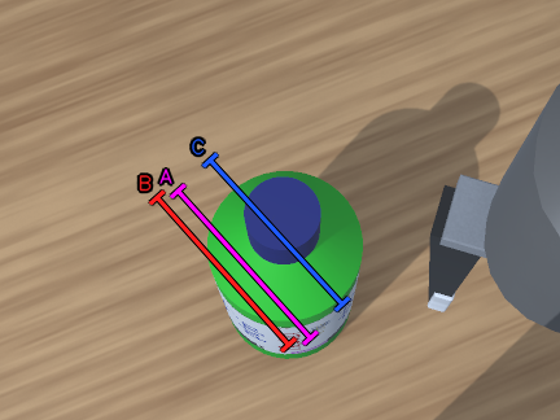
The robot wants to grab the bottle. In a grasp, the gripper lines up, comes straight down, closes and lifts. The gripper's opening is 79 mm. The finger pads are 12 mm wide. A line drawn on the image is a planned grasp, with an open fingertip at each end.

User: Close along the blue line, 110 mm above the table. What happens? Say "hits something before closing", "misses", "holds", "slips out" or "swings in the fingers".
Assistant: holds
